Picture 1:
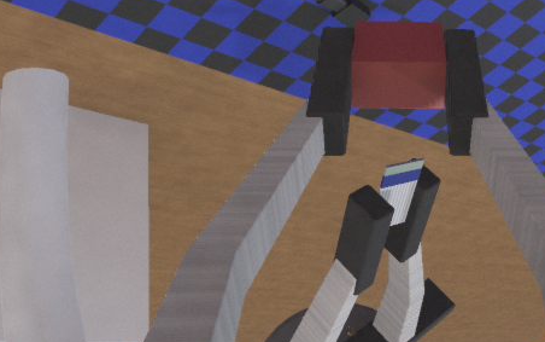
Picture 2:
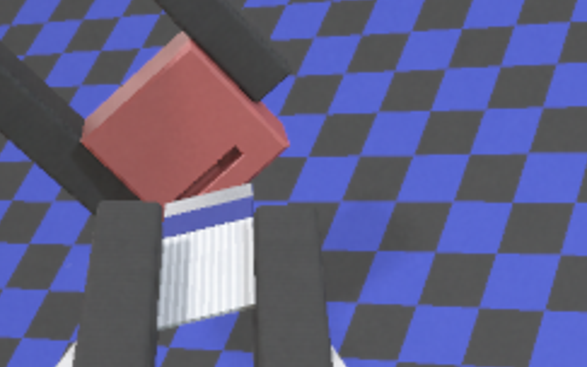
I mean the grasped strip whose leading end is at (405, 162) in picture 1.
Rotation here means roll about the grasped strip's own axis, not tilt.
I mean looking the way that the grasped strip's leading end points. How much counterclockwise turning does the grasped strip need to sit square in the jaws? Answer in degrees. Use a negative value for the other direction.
-18

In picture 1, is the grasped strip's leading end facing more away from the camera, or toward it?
toward
